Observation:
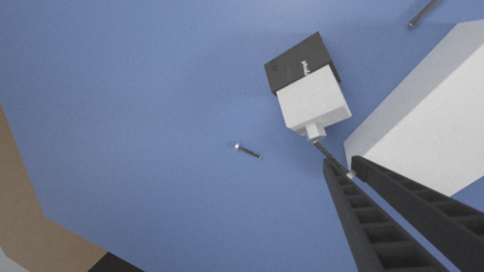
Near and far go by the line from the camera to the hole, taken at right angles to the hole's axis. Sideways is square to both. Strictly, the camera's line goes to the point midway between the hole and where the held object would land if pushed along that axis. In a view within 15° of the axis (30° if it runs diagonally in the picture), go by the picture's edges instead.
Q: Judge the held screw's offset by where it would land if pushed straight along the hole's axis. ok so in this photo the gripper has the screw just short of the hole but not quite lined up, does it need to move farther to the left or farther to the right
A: farther to the right
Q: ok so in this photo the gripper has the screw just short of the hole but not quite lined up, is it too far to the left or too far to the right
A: too far to the left
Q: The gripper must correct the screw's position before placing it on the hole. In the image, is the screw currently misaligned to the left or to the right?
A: To the left
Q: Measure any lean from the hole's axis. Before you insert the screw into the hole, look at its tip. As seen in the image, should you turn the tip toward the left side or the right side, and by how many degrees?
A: The right side, 25 degrees
